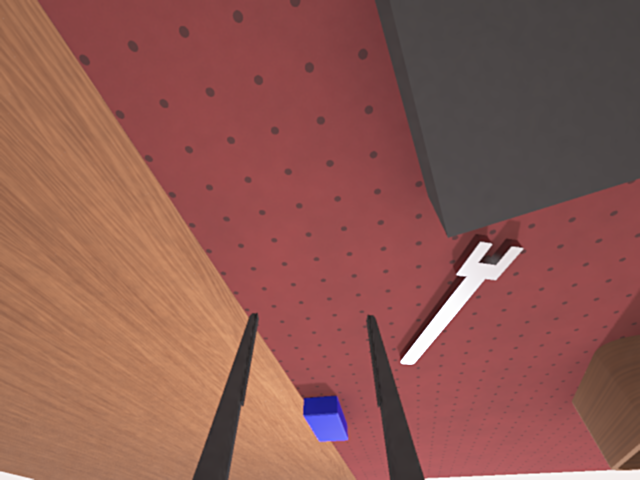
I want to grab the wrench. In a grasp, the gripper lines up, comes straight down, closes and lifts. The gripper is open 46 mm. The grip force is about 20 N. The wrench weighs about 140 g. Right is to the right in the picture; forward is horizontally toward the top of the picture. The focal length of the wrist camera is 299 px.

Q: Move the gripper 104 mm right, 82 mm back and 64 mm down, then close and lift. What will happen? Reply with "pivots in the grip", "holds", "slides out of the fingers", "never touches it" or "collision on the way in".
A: holds
